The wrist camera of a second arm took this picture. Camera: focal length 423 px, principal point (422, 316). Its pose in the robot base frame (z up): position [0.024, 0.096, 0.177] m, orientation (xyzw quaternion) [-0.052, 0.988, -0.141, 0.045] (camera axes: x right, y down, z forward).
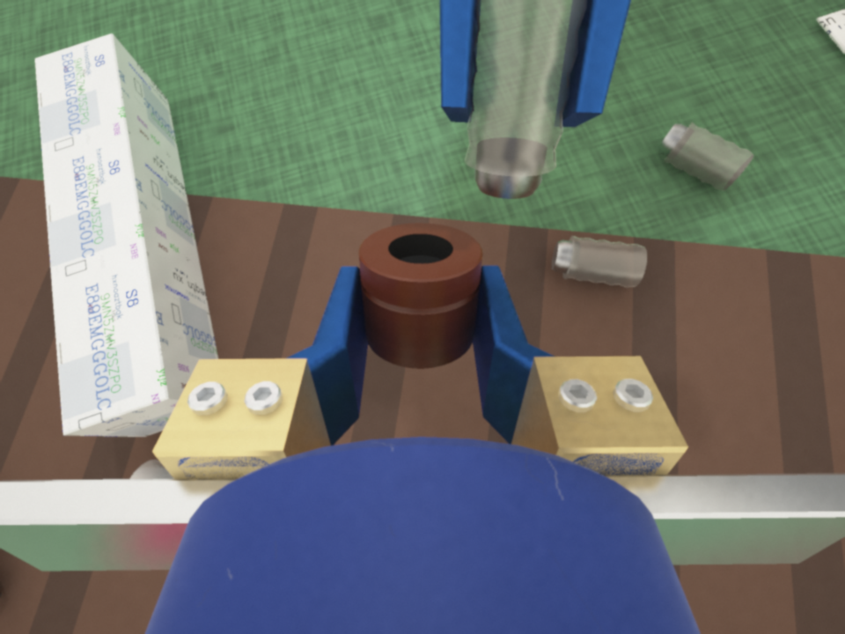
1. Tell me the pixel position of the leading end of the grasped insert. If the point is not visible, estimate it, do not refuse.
(506, 188)
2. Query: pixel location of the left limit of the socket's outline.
(388, 245)
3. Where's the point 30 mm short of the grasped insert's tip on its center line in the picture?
(529, 11)
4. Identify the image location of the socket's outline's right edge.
(453, 249)
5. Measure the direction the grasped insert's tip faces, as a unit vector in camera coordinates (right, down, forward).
[-0.01, 0.80, 0.59]
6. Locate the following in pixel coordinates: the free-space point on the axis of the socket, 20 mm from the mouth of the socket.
(421, 149)
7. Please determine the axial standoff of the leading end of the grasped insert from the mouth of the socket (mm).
10.6 mm
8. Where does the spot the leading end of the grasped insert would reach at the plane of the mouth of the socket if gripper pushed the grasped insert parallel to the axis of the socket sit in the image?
(500, 235)
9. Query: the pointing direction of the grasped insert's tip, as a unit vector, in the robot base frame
[0.00, 0.61, -0.80]
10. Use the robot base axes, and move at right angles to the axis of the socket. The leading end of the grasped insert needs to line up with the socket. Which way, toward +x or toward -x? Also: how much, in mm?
+x, 16.7 mm
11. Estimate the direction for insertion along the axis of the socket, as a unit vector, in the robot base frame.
[0.00, 0.61, -0.80]
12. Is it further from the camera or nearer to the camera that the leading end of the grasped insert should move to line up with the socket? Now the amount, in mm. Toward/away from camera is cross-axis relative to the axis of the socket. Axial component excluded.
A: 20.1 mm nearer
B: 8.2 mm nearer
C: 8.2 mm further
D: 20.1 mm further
B
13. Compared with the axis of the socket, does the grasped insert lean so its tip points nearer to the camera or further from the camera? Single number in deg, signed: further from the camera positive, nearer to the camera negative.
0
